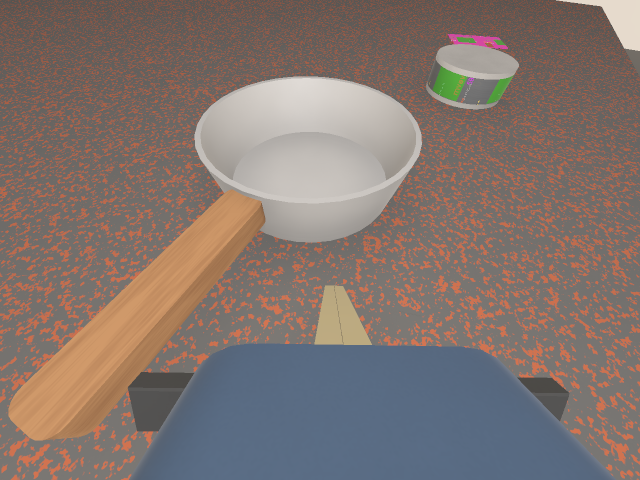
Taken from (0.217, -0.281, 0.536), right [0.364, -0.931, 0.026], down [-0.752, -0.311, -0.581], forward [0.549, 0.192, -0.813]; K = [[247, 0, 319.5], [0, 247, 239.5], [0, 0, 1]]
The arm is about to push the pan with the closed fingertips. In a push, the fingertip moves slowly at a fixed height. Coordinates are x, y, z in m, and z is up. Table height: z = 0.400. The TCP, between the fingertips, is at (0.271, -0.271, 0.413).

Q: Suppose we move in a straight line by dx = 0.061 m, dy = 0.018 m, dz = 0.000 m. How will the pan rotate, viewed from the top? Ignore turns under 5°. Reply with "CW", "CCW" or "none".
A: CCW
